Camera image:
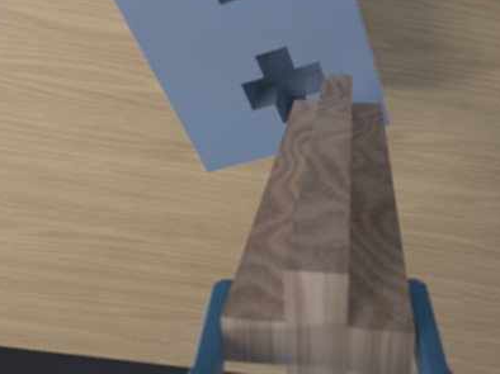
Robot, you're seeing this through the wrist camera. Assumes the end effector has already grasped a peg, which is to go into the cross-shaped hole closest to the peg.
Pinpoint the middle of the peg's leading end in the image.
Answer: x=337, y=113
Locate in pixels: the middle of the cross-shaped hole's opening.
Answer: x=284, y=86
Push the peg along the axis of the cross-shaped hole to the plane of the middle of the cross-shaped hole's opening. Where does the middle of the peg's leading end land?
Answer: x=334, y=76
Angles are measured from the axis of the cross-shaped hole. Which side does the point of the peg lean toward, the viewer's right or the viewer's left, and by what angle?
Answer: The viewer's right, 5°
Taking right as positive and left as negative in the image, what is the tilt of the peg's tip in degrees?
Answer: 5°
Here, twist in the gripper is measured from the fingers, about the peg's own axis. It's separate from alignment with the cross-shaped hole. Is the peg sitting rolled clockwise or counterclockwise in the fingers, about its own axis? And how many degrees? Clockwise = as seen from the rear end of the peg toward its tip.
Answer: 0°
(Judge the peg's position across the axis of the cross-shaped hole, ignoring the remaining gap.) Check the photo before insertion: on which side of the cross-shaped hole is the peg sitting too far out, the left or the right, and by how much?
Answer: The right, 24 mm
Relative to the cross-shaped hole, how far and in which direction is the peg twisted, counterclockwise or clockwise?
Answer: It's twisted 17° clockwise.
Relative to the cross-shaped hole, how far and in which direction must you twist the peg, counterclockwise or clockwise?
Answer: Twist it 17° counterclockwise.
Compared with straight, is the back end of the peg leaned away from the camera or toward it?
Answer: Toward the camera
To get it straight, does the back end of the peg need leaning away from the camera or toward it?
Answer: Away from the camera
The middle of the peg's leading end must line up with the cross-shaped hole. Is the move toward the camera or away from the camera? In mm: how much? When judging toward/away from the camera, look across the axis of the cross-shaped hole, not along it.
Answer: Away, 6 mm
